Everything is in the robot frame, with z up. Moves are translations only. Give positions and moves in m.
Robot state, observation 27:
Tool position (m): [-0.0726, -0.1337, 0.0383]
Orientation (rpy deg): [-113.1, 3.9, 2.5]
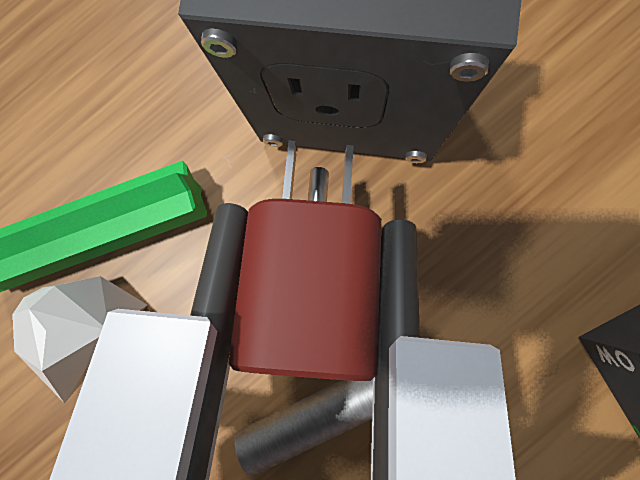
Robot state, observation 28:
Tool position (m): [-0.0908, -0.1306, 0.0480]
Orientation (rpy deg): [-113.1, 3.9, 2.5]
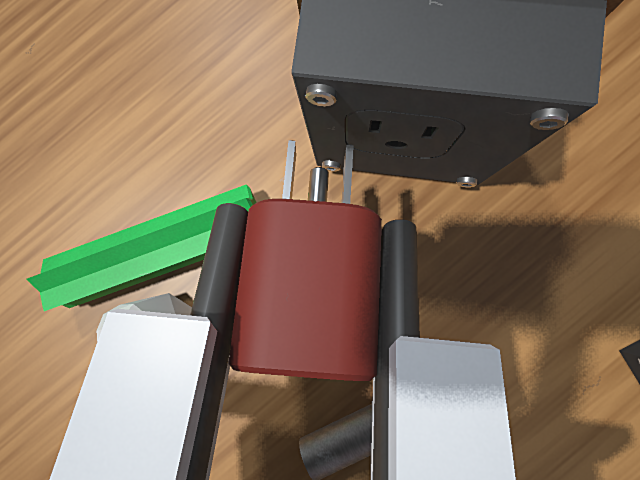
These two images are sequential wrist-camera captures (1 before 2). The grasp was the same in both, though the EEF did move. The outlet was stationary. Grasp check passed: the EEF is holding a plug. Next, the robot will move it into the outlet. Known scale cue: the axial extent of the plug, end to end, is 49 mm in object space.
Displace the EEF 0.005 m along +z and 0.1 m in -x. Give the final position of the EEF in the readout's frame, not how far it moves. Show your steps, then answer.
Now at [-0.0908, -0.1306, 0.0480]
Move by [-0.1000, 0.0000, 0.0050]
x: -0.0908 - 0.1000 = -0.1908
y: -0.1306 + 0.0000 = -0.1306
z: 0.0480 + 0.0050 = 0.0530
Answer: [-0.1908, -0.1306, 0.0530]
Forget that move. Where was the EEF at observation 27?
[-0.0726, -0.1337, 0.0383]
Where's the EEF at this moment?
[-0.0908, -0.1306, 0.0480]
